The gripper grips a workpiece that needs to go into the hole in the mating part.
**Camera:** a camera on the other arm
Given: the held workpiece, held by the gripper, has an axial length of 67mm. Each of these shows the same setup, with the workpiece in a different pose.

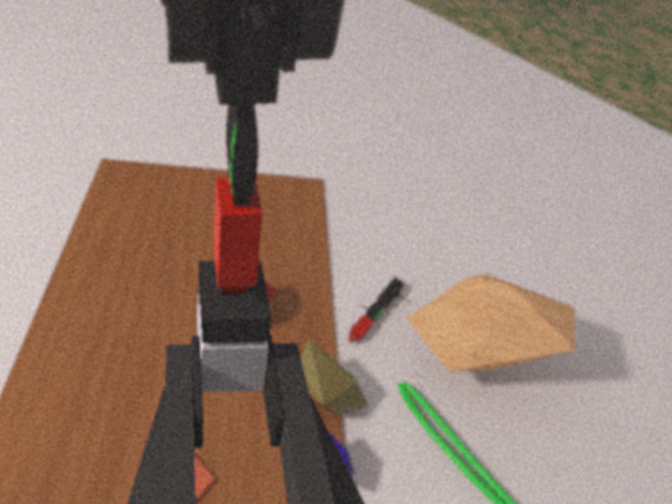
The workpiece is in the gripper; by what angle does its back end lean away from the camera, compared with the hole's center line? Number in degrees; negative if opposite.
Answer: 0
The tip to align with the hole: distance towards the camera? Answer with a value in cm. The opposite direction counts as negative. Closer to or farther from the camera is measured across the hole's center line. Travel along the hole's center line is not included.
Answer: -0.01
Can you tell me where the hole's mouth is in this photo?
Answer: (233, 288)
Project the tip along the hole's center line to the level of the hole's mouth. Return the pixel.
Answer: (233, 288)

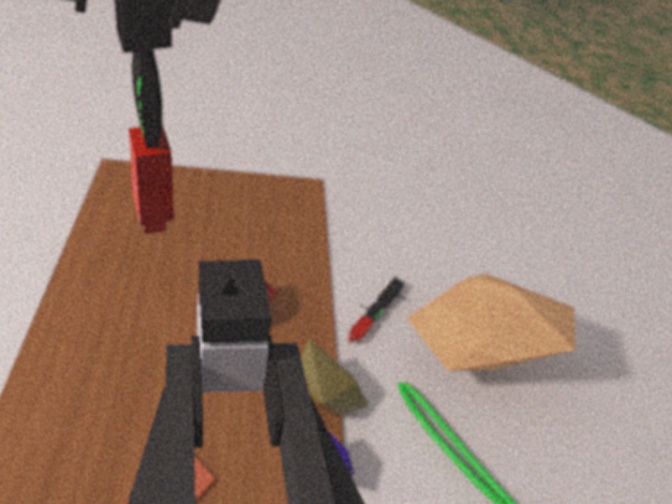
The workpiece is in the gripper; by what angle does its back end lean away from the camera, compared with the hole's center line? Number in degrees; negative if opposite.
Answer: 0
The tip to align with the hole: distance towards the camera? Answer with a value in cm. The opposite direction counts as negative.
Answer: +1.32
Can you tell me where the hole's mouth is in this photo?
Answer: (233, 288)
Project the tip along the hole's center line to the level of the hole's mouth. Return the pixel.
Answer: (154, 231)

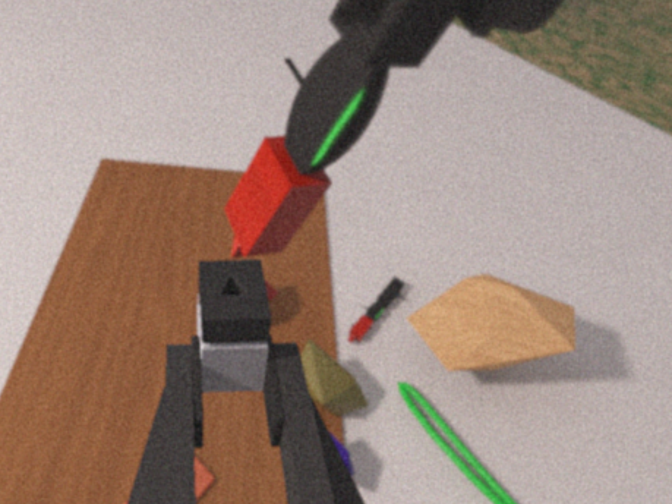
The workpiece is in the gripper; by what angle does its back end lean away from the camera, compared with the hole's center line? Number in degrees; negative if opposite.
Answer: -7
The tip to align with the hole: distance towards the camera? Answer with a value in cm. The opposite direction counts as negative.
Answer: -0.46
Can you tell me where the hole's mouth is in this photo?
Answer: (233, 288)
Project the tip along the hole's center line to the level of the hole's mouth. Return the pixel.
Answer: (235, 311)

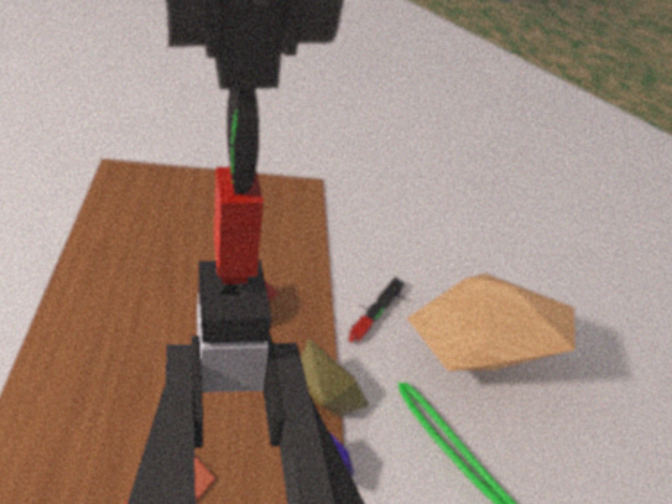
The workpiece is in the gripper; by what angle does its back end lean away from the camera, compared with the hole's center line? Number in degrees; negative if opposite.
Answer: 0
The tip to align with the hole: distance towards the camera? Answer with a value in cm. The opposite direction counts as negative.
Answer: 0.00
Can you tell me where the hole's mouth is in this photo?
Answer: (233, 288)
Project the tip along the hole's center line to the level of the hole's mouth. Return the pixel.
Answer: (233, 288)
